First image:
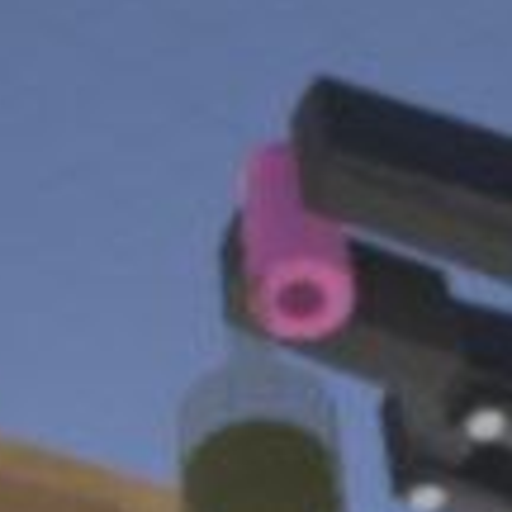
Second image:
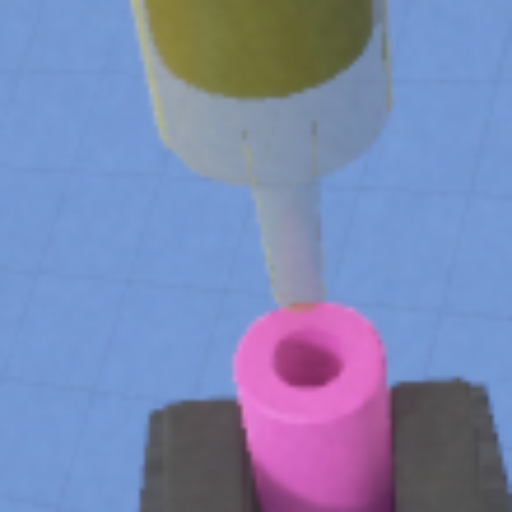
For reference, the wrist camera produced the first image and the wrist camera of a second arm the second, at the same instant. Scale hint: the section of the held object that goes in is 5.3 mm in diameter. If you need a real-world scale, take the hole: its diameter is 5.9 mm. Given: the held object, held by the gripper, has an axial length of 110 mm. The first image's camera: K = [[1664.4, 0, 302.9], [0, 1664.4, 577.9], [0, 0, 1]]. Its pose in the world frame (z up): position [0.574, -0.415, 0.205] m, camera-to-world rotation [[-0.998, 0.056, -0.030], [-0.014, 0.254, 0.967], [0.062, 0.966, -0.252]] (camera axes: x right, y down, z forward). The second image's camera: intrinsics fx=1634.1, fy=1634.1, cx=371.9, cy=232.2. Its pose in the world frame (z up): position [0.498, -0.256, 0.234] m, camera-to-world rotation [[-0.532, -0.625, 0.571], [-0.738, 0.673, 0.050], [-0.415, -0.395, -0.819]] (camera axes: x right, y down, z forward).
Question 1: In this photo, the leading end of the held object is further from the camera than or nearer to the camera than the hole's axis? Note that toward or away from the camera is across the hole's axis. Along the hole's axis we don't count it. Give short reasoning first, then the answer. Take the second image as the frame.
The second image: tip at (299, 292), hole at (309, 358)
The first image: tip at (248, 285), hole at (301, 300)
Let g be the gap along the axis, d the offset away from the second image's camera, and s the offset to the right in the second image
s ≈ -0.1 mm
In the second image it looks 5.3 mm out along the axis: 0.6 g + 0.8 d = 5.3
In the first image it looks -2.2 mm out along the axis: 0.64 g - 0.36 d - 0.68 s = -2.2
Solving: g = 0.1 mm, d = 6.5 mm
Final answer: Further
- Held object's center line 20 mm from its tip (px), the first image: (256, 408)
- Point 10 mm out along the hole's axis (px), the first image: (306, 359)
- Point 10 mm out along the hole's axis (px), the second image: (298, 277)
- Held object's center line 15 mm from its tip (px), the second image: (282, 166)
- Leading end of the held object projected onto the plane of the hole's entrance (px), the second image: (299, 294)
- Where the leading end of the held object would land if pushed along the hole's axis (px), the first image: (248, 285)
